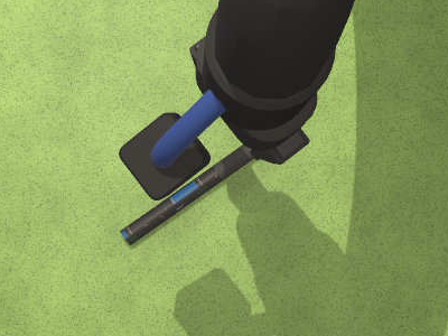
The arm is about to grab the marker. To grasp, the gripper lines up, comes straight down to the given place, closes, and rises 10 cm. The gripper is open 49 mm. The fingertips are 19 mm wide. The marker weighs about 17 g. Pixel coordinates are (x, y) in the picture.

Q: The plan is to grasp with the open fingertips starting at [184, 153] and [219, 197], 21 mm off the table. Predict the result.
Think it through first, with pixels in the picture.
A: Way in: clear.
Between the pads: nothing. They close 5 mm short of it.
Answer: The fingers miss it, and close on air.
